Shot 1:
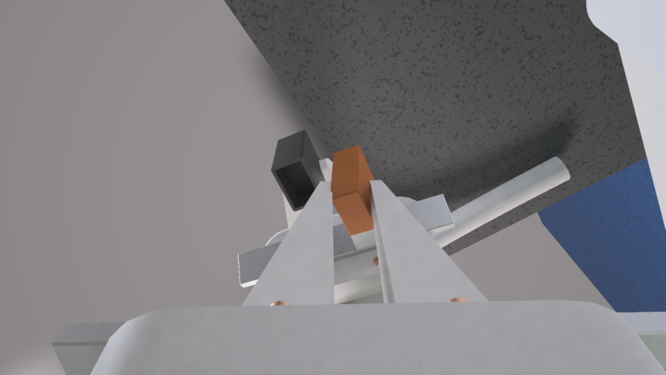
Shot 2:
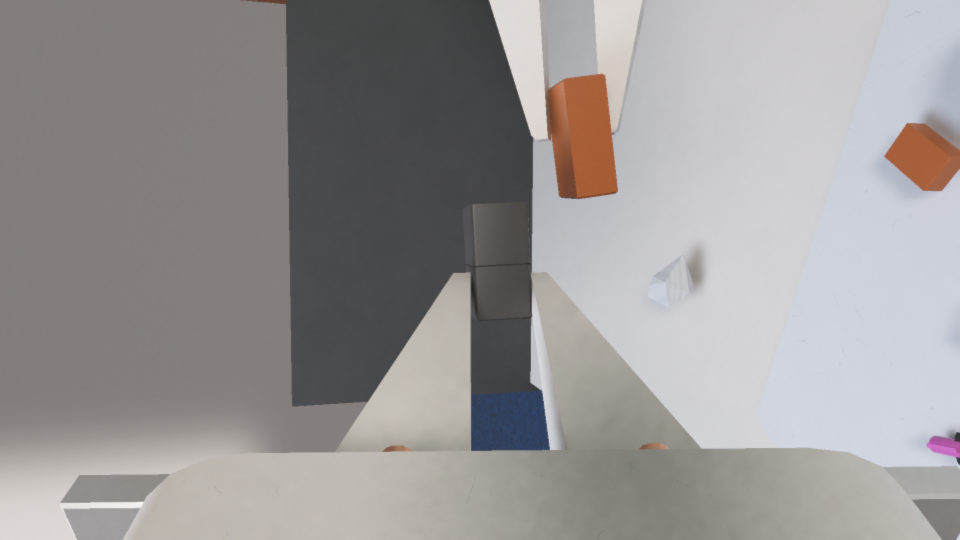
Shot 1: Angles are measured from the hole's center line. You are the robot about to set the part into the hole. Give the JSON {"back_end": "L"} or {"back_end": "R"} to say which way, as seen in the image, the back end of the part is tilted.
{"back_end": "L"}

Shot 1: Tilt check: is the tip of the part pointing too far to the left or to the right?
right

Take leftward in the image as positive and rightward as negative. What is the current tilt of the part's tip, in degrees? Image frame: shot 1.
-3°

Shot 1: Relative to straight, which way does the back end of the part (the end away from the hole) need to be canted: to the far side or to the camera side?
Camera side

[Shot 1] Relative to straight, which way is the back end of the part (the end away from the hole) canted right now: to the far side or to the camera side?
Far side

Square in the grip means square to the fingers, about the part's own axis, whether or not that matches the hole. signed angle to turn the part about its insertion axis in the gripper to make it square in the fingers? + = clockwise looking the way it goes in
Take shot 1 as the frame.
+22°

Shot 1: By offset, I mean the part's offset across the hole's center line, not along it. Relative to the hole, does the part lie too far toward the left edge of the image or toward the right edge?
It lies too far toward the right edge.

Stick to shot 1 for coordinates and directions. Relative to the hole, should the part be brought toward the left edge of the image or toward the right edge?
It should be brought toward the left edge.

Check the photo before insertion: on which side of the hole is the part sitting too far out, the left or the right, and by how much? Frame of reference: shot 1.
The right, 23 mm

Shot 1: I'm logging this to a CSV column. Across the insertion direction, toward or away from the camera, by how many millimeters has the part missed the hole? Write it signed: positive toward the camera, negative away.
9

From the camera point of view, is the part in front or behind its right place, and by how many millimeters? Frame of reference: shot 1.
In front, 9 mm
